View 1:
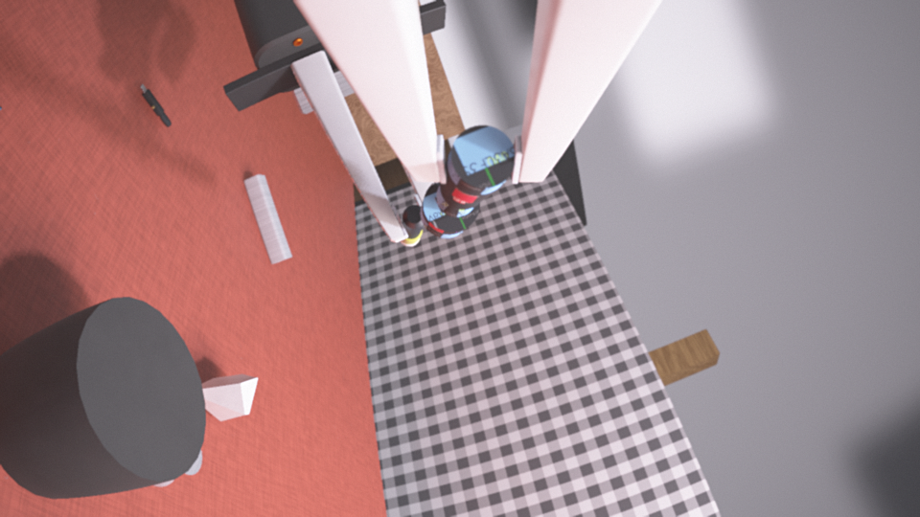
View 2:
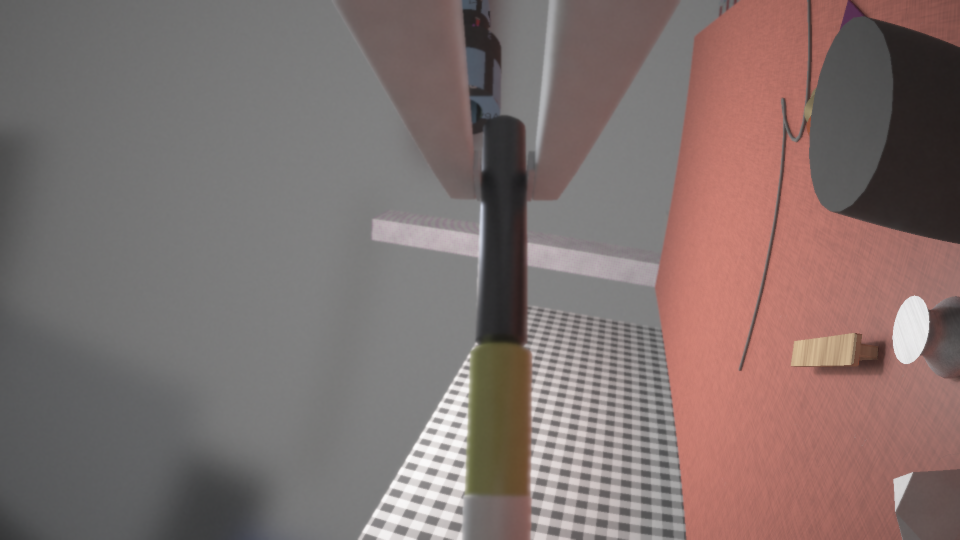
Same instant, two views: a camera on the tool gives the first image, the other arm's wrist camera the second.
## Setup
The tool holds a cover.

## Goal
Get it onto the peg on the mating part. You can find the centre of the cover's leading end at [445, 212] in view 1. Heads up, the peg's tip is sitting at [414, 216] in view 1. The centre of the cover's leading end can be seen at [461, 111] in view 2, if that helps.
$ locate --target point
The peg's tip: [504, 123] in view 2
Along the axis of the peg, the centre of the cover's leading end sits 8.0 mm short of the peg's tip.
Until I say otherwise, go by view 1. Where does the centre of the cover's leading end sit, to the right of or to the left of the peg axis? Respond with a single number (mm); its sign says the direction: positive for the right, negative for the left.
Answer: +12

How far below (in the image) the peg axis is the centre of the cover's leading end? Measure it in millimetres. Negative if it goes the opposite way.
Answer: 0

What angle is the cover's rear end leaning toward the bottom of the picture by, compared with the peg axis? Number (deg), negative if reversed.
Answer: 0

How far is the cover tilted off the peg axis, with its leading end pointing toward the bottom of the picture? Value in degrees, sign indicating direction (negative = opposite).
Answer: 0
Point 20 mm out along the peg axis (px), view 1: [416, 209]
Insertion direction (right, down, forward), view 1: [-0.12, 0.04, 0.99]
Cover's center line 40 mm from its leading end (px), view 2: [468, 18]
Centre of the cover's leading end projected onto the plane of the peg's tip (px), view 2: [459, 134]
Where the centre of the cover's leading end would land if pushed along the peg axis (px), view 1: [443, 215]

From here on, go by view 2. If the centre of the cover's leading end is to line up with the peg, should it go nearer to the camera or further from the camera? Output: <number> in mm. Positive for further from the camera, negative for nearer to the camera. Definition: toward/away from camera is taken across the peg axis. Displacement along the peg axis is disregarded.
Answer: -5
